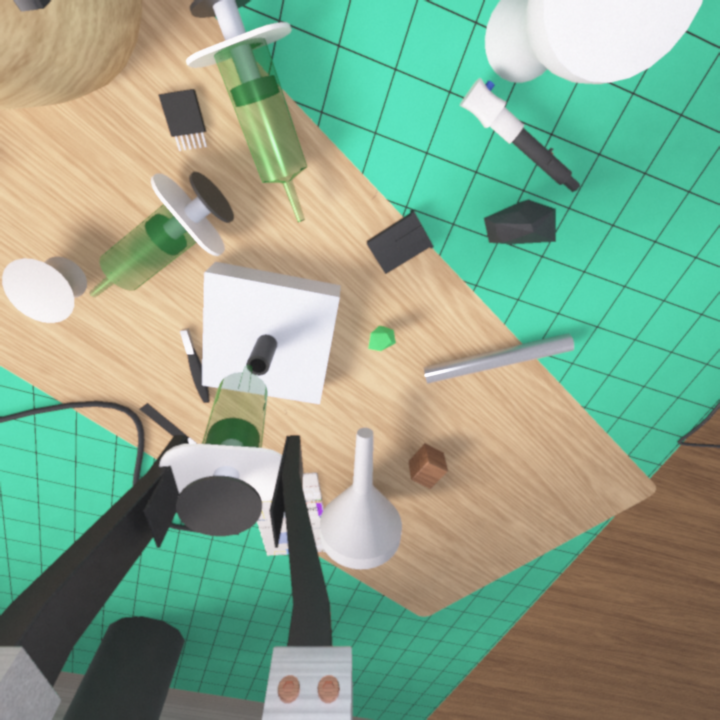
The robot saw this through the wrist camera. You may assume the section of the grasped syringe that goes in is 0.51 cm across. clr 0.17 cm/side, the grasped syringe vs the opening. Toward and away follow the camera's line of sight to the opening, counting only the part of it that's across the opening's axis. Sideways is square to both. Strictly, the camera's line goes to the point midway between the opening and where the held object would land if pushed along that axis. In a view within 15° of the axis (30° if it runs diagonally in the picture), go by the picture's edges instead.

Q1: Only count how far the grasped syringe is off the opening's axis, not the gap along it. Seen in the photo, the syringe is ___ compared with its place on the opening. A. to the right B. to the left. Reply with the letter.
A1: B
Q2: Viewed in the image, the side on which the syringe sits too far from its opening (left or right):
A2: Left
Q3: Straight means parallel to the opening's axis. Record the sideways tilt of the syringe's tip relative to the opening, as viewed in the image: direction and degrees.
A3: Left, 7°
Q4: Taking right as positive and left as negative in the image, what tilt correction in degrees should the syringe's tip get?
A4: 7°
